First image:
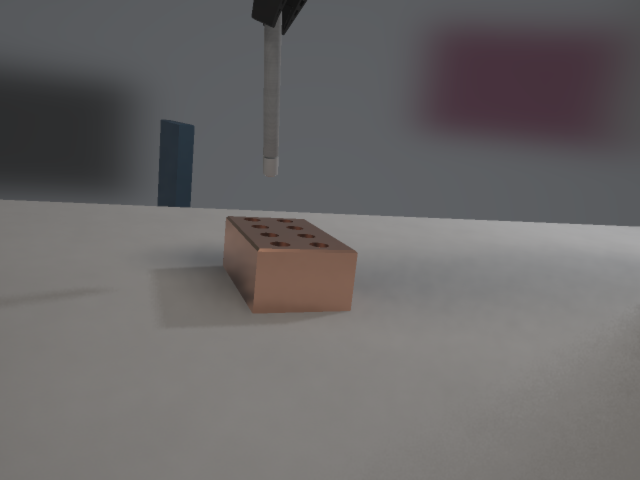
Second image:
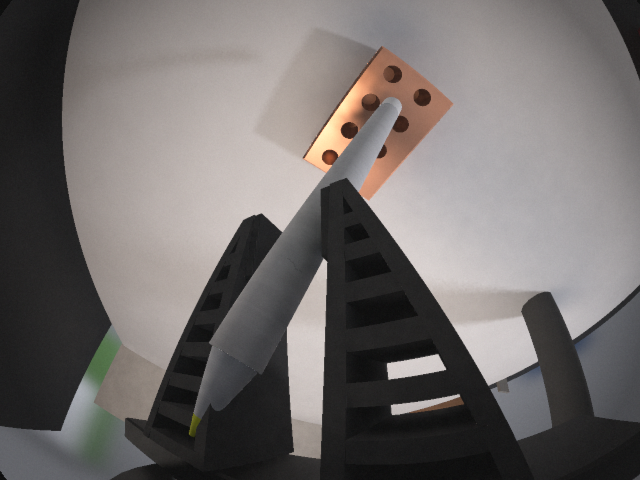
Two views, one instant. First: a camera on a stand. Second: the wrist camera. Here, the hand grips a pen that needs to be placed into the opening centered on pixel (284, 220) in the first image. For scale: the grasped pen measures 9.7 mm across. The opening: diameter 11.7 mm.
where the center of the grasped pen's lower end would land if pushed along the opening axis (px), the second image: x=385, y=98
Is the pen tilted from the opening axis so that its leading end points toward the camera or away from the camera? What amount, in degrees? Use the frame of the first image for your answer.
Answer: away, 19 degrees
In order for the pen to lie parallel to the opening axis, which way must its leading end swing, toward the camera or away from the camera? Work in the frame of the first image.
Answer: toward
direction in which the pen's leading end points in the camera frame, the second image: [0.39, -0.71, 0.59]
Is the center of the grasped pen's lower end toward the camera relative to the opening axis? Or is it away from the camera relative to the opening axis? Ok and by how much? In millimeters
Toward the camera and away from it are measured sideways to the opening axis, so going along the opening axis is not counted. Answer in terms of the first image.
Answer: toward, 20.2 mm
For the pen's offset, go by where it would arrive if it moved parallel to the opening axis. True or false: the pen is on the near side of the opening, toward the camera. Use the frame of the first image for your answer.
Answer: True
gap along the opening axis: 33.3 mm
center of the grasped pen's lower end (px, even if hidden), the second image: x=392, y=105
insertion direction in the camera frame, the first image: [-0.10, 0.97, 0.21]
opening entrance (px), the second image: x=422, y=97
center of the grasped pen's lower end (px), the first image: x=270, y=174
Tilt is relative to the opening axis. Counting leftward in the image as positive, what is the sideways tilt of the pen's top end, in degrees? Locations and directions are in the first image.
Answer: 3°
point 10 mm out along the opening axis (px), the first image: x=286, y=206
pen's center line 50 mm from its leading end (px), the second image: x=367, y=144
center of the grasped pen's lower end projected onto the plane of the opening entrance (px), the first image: x=266, y=224
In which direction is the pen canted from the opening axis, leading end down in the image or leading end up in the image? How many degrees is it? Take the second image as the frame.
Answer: up, 10 degrees
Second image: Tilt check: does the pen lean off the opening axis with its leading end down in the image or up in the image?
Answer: up
